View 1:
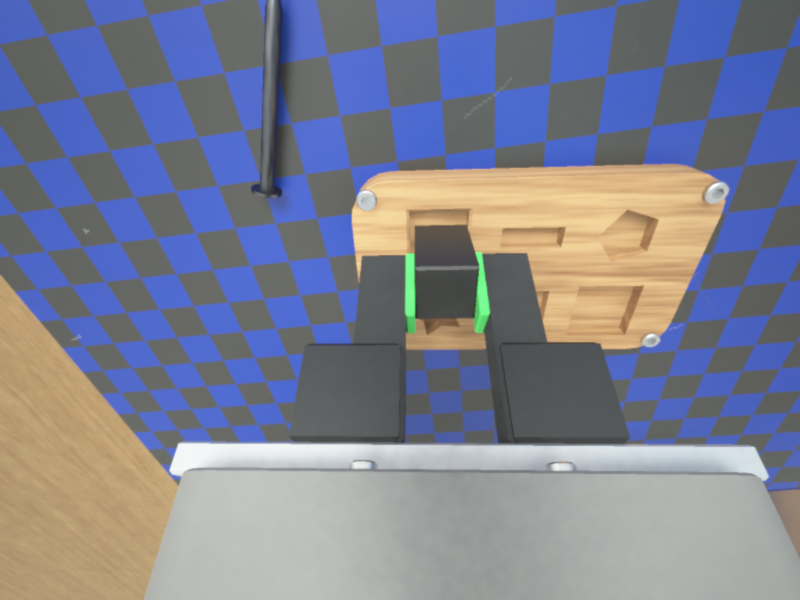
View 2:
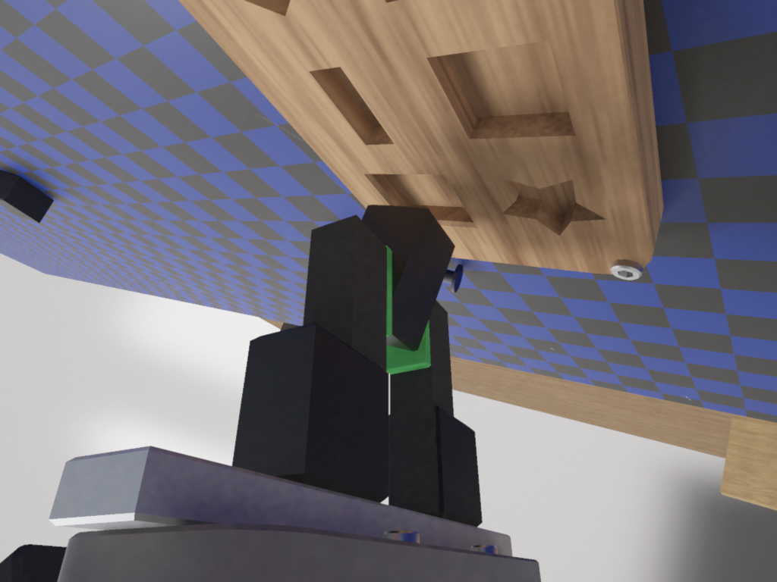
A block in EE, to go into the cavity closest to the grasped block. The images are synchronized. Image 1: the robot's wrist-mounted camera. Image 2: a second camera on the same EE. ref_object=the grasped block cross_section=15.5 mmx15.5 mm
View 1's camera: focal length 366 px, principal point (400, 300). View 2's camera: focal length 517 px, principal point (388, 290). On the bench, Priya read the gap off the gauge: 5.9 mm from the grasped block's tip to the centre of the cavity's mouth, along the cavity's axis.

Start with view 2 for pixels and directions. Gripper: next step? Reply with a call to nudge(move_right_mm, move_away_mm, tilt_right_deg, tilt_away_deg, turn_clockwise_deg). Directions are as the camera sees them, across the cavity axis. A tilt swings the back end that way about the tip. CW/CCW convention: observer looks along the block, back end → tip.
nudge(0.0, 0.0, 0, 0, 0)
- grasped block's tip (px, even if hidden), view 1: (439, 247)
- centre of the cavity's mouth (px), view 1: (438, 239)
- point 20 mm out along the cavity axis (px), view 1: (442, 269)
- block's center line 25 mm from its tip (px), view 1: (445, 290)
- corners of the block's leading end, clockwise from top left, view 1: (416, 226), (464, 225), (461, 267), (416, 268)
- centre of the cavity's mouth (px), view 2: (421, 201)
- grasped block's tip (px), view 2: (413, 223)
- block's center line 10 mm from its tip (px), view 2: (397, 262)
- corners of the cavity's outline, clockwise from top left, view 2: (368, 176), (441, 177), (472, 225), (405, 221)
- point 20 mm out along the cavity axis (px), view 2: (391, 279)
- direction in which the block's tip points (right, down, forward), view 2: [0.35, -0.89, 0.29]
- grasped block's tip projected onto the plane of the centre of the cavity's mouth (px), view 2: (421, 201)
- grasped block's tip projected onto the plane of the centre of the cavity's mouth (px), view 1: (438, 239)
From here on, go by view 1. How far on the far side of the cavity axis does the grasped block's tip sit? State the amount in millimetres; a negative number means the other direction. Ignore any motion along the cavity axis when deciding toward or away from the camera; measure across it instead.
0.0
